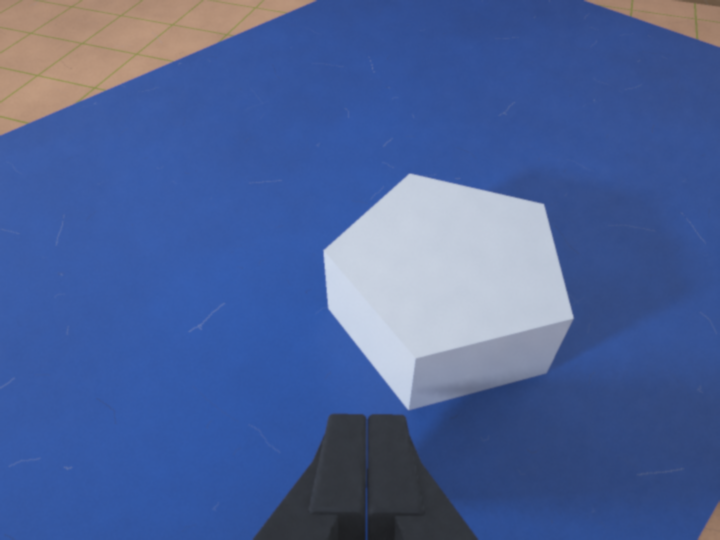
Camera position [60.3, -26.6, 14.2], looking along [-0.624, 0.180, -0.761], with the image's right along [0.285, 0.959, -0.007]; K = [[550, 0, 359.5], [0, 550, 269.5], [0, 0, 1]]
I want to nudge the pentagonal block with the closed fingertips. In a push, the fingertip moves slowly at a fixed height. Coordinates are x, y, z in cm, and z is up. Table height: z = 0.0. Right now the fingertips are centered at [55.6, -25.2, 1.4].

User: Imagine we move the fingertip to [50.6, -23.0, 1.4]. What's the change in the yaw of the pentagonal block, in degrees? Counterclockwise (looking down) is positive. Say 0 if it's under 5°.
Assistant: -16

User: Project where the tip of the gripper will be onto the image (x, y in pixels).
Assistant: [387, 286]

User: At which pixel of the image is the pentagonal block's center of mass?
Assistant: [446, 284]

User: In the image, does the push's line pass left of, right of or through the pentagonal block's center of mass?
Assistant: Left of it

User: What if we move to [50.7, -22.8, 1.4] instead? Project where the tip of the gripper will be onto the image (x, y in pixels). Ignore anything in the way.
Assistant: [394, 286]

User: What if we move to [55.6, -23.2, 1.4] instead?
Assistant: [444, 441]

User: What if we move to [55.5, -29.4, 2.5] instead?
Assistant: [171, 500]

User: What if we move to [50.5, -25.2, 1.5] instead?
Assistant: [315, 297]
